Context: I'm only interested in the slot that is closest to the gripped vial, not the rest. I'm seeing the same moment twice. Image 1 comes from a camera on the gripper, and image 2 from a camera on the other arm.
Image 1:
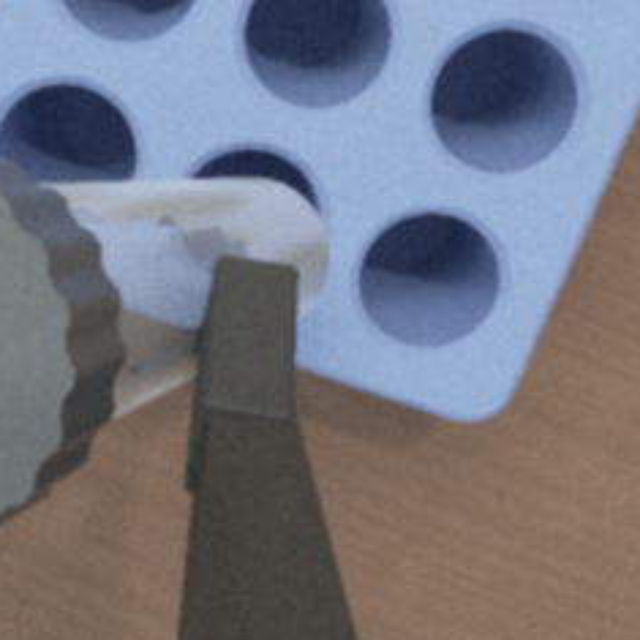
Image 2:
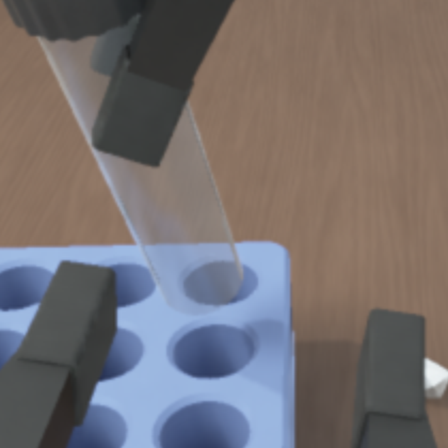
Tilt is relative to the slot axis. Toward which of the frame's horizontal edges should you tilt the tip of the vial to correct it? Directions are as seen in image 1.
Toward the top edge

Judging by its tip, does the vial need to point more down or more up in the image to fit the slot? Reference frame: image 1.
up

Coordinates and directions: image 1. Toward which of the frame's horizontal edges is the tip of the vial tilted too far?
Toward the bottom edge

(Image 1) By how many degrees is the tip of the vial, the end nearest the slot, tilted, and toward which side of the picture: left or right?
15.5° to the right

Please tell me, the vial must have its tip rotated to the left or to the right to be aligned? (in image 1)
To the left.

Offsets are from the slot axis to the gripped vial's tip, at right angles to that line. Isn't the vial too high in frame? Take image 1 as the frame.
Yes
